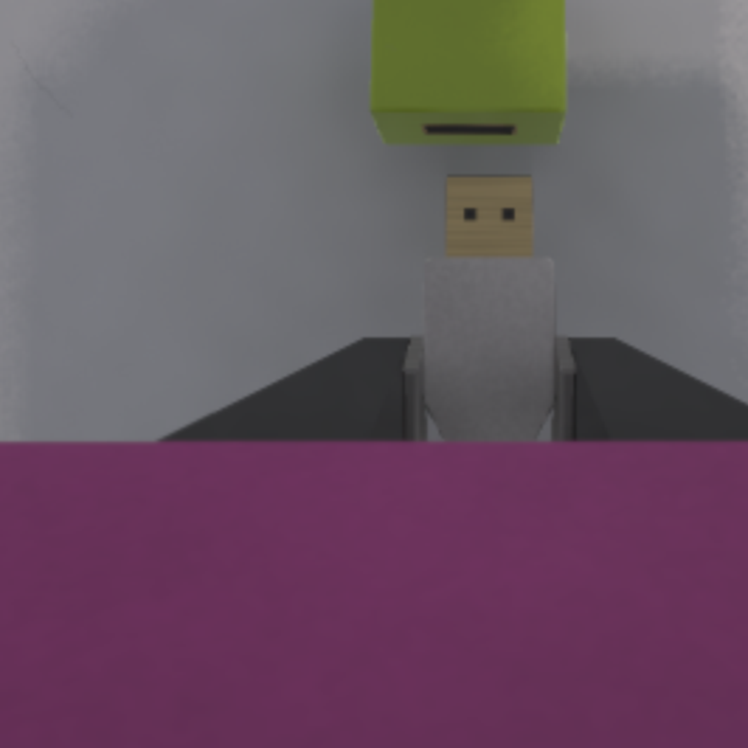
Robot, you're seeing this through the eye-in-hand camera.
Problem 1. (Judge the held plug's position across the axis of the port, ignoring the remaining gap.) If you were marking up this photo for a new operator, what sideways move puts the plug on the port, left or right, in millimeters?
Left, 2.8 mm
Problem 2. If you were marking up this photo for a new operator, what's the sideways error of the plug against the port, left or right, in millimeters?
Right, 2.8 mm
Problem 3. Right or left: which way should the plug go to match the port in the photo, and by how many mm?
Left, 2.8 mm
